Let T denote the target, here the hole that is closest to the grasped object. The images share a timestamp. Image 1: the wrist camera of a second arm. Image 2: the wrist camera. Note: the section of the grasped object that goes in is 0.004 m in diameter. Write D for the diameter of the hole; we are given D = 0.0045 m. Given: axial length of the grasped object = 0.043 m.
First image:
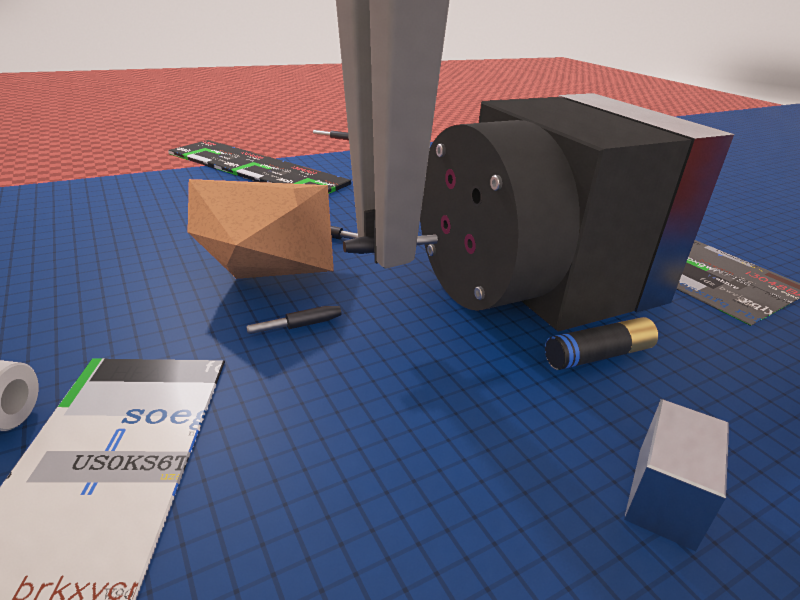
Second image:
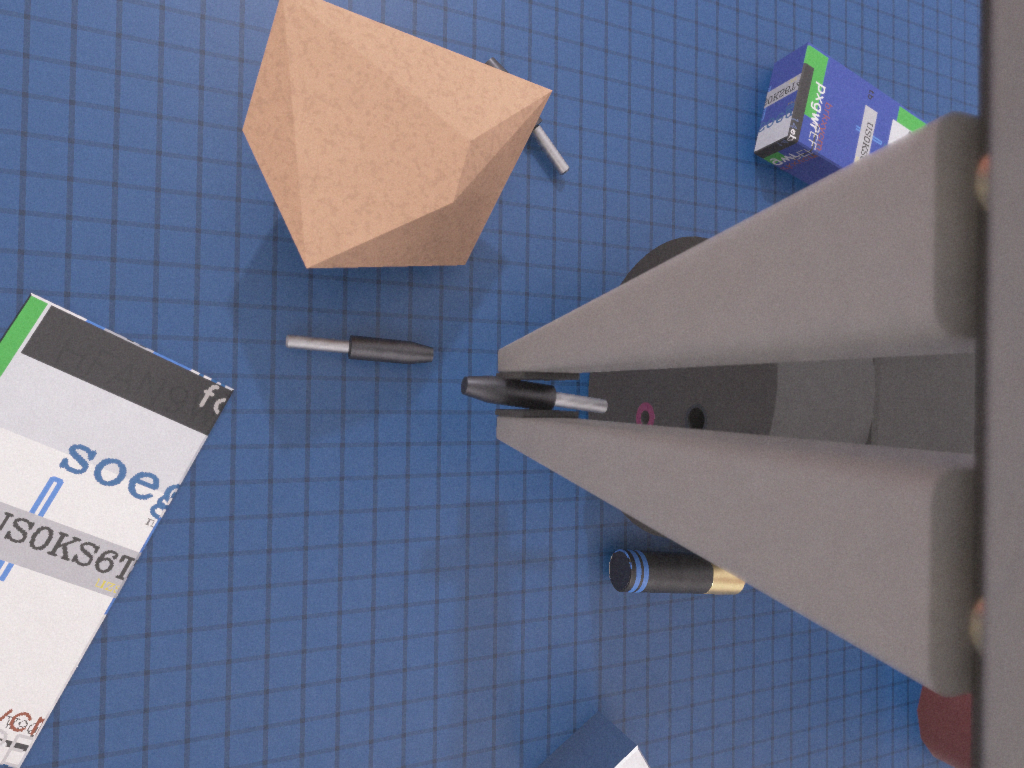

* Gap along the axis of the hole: 16.4 mm
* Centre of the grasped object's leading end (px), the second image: [605, 406]
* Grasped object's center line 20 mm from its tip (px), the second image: [543, 397]
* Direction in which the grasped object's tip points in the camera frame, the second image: [0.90, 0.14, 0.42]
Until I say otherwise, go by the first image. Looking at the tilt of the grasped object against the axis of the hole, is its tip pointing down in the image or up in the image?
Down
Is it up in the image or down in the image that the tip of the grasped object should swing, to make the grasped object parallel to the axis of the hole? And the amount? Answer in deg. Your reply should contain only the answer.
4° up
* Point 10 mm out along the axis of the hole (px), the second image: [616, 415]
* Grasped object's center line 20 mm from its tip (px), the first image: [395, 242]
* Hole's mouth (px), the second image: [645, 417]
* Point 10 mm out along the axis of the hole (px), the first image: [451, 247]
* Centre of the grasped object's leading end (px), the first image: [436, 238]
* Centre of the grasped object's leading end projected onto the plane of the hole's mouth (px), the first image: [468, 233]
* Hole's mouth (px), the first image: [470, 243]
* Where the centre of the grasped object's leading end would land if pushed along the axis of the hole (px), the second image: [653, 410]
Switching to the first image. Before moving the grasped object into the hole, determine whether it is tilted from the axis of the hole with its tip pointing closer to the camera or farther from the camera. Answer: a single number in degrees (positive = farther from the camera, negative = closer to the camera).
-2
